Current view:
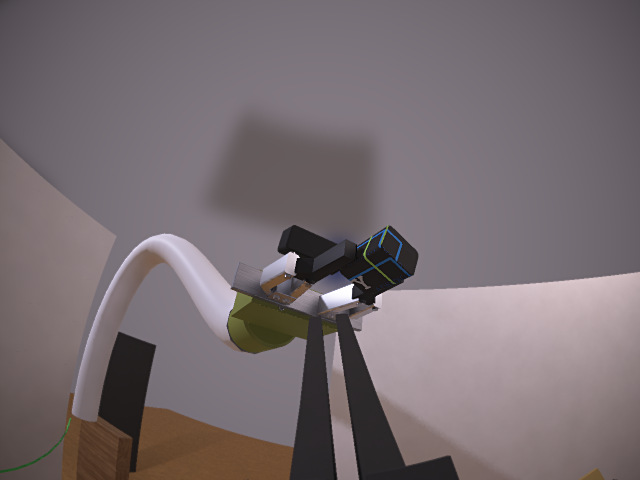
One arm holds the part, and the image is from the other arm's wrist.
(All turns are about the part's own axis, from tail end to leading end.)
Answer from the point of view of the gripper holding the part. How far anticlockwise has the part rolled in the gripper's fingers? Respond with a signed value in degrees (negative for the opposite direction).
20
